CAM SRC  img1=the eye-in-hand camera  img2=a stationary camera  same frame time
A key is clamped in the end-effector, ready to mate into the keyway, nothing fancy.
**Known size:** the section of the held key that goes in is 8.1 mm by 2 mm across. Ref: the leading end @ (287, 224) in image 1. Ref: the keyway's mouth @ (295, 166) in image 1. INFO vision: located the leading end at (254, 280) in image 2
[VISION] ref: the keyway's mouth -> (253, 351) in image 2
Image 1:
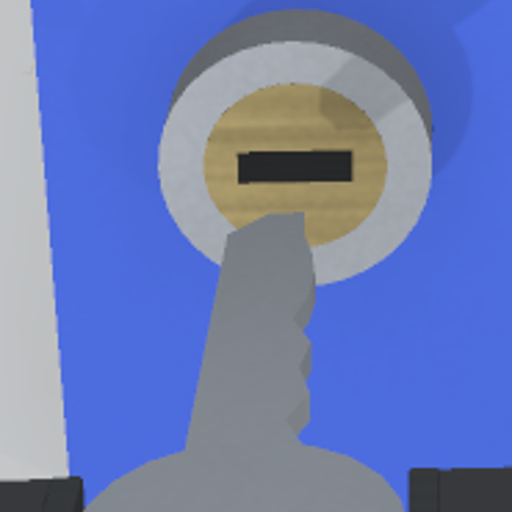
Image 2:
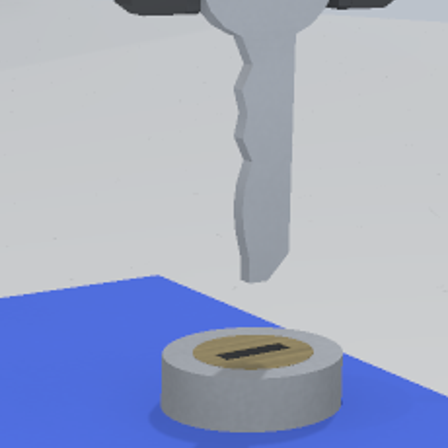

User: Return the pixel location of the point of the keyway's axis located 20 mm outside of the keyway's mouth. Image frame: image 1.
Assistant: (276, 305)
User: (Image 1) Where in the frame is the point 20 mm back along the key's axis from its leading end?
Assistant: (265, 381)
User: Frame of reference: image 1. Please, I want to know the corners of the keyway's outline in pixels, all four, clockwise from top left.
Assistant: (237, 152), (352, 149), (353, 181), (238, 183)
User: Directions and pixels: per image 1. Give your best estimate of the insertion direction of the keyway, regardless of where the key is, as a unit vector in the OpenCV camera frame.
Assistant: [-0.03, -0.29, 0.96]
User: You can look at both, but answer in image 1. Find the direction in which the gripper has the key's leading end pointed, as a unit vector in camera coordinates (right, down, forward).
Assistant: [-0.02, -0.29, 0.96]
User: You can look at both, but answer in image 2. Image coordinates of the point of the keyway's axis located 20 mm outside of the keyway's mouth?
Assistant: (257, 184)
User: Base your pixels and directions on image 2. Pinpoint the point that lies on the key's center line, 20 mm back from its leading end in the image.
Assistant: (259, 112)
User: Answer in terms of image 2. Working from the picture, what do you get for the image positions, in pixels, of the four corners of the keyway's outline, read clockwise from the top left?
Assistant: (214, 355), (278, 343), (291, 348), (226, 360)
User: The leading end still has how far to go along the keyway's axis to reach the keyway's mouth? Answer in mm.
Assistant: 8 mm
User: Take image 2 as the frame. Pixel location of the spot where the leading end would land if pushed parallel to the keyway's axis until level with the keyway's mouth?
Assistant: (252, 351)
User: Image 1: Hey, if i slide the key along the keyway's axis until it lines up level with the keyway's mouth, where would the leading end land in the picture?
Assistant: (295, 170)
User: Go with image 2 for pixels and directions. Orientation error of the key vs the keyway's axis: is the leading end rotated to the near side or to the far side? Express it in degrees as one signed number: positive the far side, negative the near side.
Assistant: -0.2
